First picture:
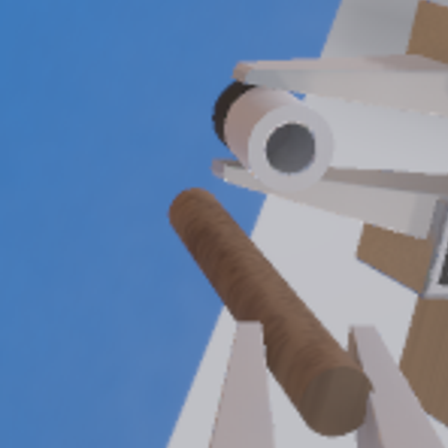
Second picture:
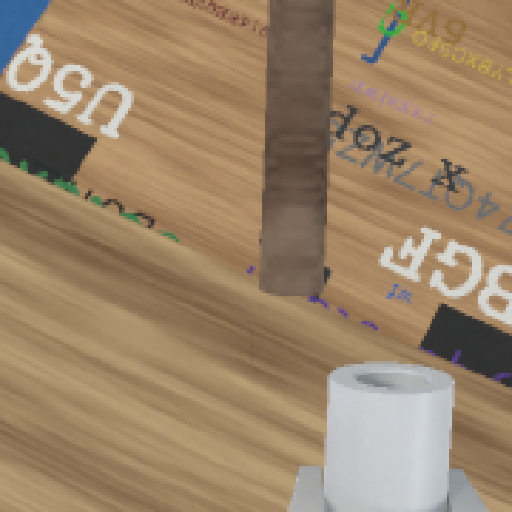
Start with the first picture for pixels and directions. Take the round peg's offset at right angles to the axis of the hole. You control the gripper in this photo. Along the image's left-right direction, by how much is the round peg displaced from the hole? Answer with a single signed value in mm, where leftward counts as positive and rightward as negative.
+15.9 mm
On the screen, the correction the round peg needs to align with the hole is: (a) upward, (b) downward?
(a) upward
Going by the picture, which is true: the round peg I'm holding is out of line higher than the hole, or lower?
lower
